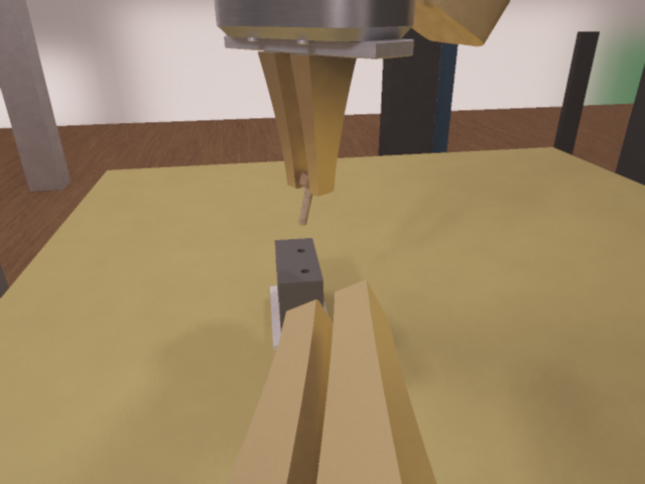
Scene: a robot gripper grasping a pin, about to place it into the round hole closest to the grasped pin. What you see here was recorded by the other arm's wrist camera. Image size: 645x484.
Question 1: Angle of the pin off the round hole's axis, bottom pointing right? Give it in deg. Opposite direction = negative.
-13

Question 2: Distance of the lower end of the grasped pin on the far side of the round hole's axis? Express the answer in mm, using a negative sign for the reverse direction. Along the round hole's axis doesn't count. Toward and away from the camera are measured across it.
1

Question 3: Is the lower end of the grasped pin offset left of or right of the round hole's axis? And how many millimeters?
left, 1 mm

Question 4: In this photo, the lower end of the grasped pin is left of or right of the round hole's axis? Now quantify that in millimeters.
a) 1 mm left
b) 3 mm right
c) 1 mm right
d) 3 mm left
a
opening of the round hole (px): (305, 271)
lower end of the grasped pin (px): (302, 224)
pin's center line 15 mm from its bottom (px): (307, 197)
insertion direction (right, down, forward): [0.01, 0.90, 0.43]
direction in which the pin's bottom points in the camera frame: [-0.21, 0.89, 0.40]
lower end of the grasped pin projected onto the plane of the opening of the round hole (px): (303, 270)
